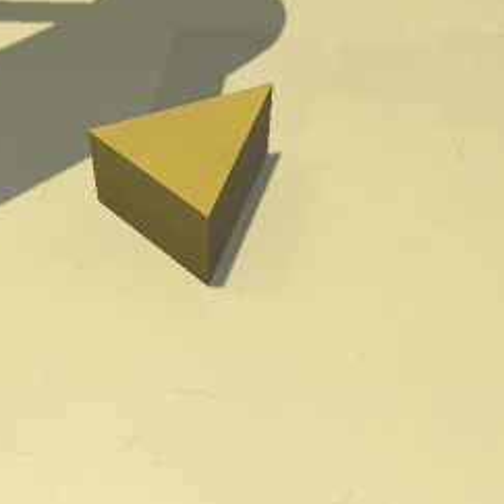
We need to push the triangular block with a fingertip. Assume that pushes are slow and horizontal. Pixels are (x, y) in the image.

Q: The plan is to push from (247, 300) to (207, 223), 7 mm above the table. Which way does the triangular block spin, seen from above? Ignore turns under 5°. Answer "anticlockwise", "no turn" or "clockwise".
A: clockwise
